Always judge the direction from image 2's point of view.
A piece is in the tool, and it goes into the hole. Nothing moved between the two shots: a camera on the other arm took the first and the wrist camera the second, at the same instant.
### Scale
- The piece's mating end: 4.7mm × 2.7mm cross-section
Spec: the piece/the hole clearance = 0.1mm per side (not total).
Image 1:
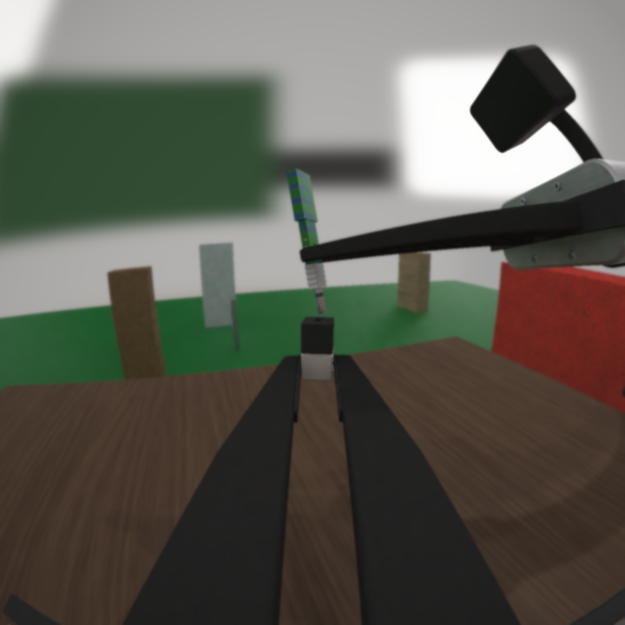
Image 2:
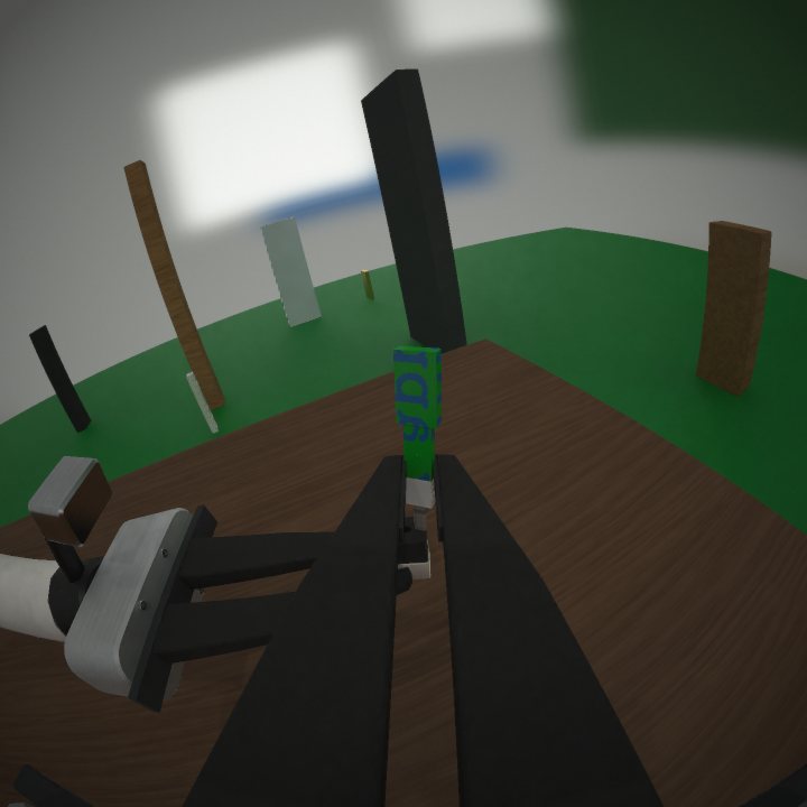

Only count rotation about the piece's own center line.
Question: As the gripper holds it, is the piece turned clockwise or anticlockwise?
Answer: clockwise
